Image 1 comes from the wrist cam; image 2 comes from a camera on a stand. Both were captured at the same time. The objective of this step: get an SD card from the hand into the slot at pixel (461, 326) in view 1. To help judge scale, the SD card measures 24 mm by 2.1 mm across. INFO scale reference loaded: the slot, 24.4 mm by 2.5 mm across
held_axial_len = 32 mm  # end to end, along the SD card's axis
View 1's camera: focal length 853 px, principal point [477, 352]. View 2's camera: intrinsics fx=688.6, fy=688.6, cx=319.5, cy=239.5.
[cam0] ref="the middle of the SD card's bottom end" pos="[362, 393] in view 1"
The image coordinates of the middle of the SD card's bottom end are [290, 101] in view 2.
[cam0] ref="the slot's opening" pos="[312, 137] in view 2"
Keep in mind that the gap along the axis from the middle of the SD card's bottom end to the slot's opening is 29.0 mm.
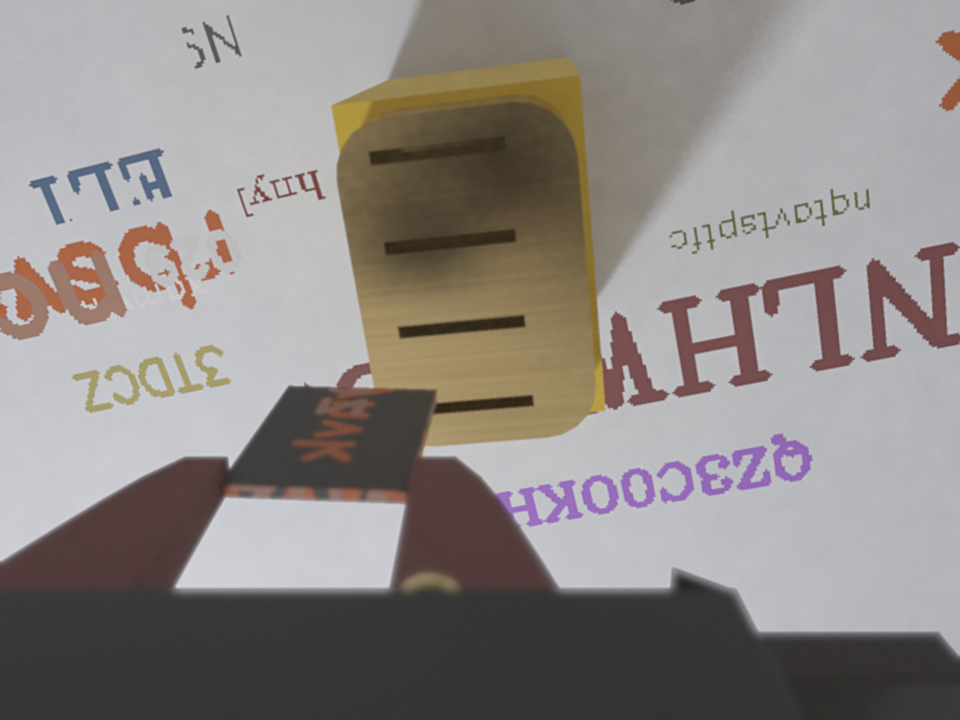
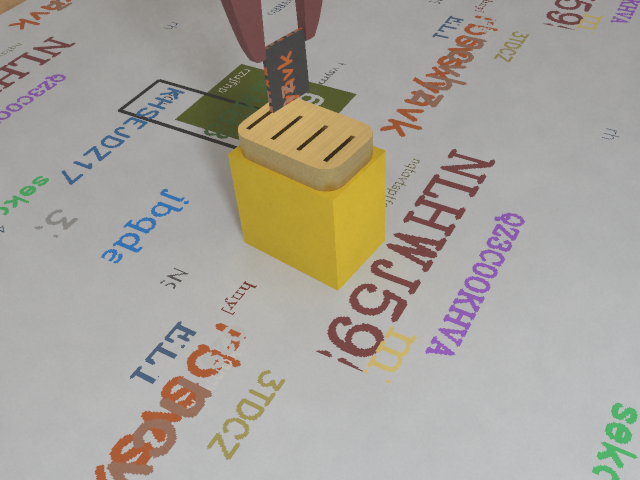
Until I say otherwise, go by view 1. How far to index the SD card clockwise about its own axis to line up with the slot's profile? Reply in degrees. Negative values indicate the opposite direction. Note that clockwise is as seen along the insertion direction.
-7
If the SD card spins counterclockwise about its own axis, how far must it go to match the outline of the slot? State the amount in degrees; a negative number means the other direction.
7
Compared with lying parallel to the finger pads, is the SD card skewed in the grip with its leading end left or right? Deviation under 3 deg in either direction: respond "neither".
right
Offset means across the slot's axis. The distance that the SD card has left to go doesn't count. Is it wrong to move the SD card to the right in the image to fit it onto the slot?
No
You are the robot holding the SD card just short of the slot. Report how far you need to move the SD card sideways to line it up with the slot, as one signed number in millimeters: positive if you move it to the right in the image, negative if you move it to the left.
+12 mm
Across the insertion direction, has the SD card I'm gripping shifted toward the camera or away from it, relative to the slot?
It has shifted away from the camera.
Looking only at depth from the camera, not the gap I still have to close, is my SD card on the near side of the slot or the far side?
It's on the far side.
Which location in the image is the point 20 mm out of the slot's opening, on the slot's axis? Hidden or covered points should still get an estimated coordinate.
[451, 367]
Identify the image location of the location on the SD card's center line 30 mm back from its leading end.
[317, 486]
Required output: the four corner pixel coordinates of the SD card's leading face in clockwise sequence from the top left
[288, 385], [436, 389], [437, 401], [289, 397]
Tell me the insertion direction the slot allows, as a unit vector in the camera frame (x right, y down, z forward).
[0.07, -0.37, 0.93]
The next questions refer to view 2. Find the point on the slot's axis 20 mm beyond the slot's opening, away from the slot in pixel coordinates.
[310, 104]
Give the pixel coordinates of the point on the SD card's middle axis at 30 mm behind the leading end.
[283, 42]
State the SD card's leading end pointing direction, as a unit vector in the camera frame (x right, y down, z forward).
[0.07, 0.72, 0.69]
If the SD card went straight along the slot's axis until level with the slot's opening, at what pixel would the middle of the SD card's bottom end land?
[295, 151]
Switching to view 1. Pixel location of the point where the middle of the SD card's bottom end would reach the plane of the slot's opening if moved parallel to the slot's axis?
[391, 330]
